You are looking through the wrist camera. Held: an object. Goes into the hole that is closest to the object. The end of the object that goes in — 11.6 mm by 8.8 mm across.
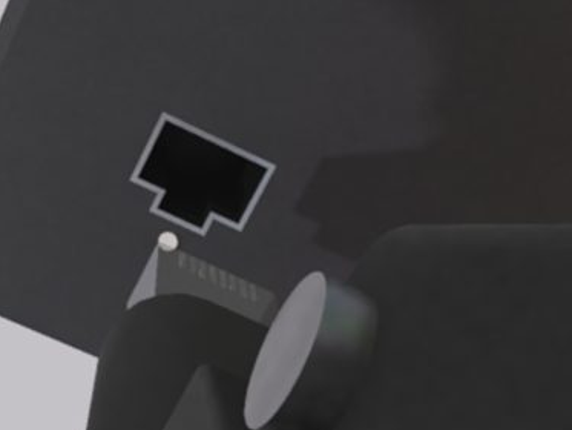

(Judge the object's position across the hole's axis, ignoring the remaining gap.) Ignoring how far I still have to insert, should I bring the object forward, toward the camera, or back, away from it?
I should bring it forward.
